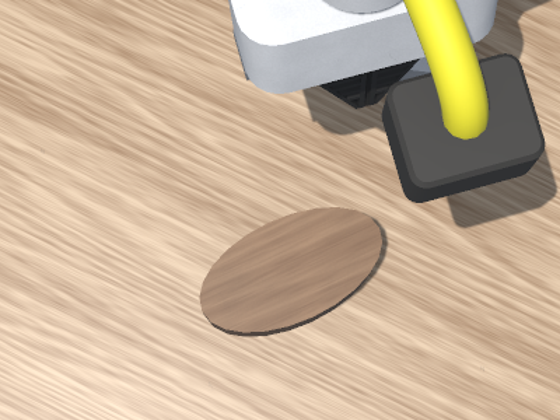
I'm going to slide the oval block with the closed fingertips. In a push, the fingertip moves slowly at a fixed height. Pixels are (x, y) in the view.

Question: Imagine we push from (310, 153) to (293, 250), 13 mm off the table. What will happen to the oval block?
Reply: It slides along with almost no turn.
